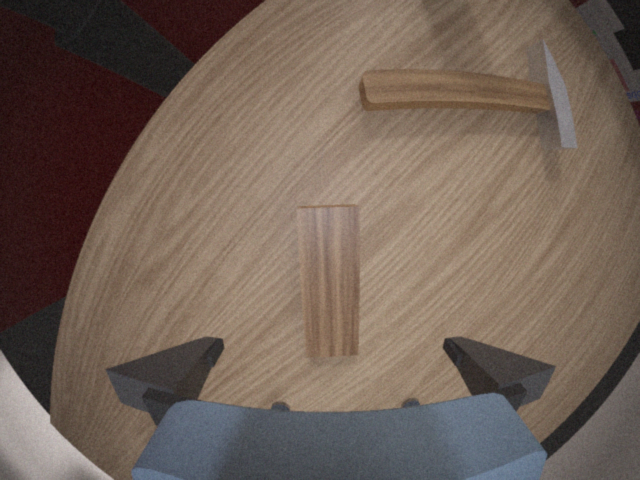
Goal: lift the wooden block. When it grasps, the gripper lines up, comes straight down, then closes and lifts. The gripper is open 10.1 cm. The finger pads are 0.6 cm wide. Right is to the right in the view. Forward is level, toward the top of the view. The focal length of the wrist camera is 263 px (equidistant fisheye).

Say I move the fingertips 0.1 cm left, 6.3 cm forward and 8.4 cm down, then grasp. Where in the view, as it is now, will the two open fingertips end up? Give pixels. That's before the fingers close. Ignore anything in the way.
(256, 195) and (401, 197)

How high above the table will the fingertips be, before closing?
1.1 cm

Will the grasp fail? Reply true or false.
true
